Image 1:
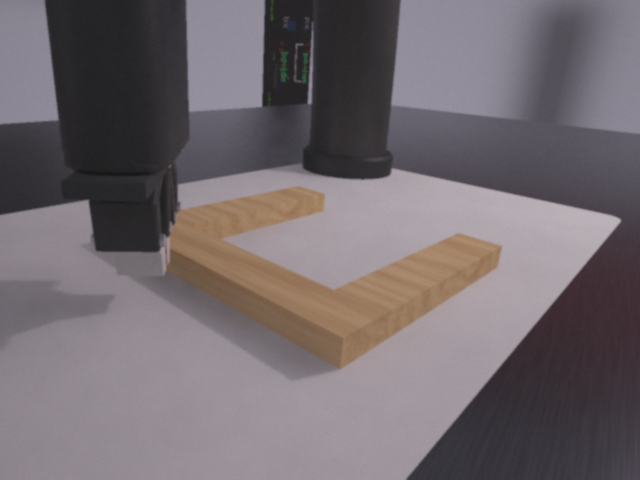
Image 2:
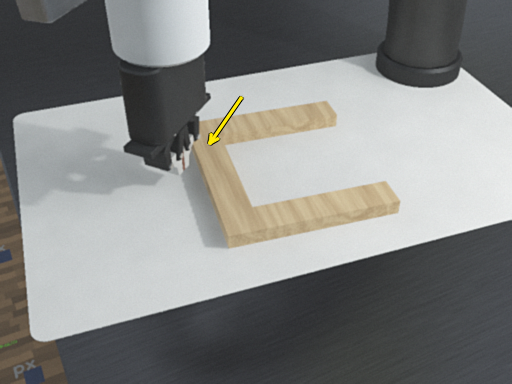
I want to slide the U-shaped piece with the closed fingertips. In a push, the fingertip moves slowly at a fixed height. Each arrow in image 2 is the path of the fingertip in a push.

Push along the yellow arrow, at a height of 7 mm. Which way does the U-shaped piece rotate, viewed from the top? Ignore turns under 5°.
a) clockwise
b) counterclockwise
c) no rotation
b

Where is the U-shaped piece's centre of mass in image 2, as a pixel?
(267, 168)
